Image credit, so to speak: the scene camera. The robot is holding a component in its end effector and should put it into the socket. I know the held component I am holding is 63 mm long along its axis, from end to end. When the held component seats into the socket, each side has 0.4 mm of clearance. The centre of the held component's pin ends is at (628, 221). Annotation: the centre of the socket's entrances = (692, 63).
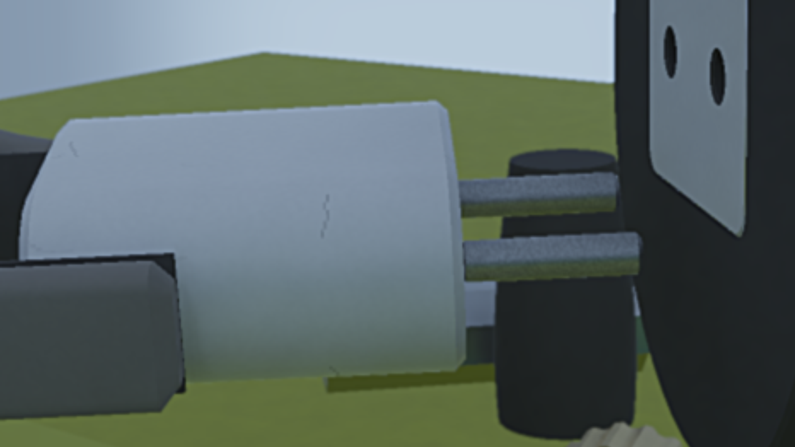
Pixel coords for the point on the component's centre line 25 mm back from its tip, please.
(400, 232)

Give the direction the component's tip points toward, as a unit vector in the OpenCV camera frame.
[1.00, -0.05, -0.01]

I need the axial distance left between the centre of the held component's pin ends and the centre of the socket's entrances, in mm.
7.2

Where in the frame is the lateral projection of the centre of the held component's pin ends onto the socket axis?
(627, 67)

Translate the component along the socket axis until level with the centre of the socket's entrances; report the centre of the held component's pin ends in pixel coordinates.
(693, 217)

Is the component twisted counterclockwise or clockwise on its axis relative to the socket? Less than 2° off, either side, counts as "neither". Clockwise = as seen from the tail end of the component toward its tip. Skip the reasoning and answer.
clockwise

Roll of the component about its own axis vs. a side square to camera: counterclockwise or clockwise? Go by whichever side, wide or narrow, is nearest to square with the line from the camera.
clockwise

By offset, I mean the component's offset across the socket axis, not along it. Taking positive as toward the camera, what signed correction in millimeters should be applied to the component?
+2.8 mm

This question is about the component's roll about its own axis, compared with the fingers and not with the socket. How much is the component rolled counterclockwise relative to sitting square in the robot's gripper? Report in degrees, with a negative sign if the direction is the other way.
-3

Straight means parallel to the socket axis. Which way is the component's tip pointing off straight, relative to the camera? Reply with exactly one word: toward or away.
toward

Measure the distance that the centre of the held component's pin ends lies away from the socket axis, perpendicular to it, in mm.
16.9
